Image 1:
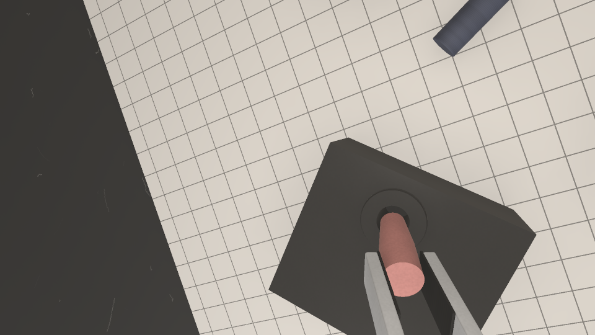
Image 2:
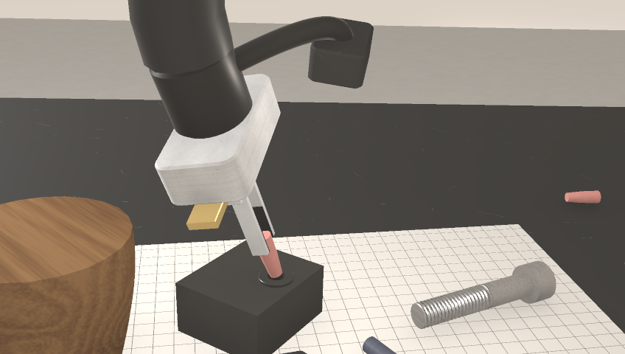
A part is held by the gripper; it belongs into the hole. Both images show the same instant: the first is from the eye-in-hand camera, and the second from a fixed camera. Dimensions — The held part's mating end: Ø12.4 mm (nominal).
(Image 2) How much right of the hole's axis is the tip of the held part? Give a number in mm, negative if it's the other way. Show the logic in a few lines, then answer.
Tip at (276,273), hole at (276,275)
Gap along the axis ≈ 1.6 mm
Pushed straight in, it lands at (276,275)
Its miss has a component of 0.1 px left
Scale that way ≈ 1.38 px/mm
Offset = 0.1 / 1.38 = 0.1 mm
So: -0.1

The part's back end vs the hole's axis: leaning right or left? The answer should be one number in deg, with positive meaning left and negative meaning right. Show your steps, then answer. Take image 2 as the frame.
Tip at (276,273)
10 mm back along its center line: (271,262)
If it were straight, that would be at (276,261)
The difference has a component of 4.2 px left
At about 1.39 px/mm, that's 4.2 / 1.39 = 3.0 mm
Its back end leans asin(3.0 / 10) = 17° that way, so its tip points right
So: 17

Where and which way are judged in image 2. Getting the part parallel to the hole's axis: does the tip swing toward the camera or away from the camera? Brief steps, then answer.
Tip at (276,273)
10 mm back along its center line: (271,262)
If it were straight, that would be at (276,261)
The difference has a component of 0.7 px toward the camera
At about 0.69 px/mm, that's 0.7 / 0.69 = 1.0 mm
Its back end leans asin(1.0 / 10) = 6° that way, so its tip points away from the camera
So: Toward
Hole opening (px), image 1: (392,221)
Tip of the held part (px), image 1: (392,223)
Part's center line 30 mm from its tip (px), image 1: (401,271)
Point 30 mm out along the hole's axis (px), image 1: (385,245)
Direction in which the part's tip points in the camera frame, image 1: [0.14, -0.38, 0.92]
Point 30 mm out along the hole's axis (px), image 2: (276,238)
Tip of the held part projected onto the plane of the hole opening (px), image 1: (392,222)

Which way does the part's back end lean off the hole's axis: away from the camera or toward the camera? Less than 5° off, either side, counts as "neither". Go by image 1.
Away

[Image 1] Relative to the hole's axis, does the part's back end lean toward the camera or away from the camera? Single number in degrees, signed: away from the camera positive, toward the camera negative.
13
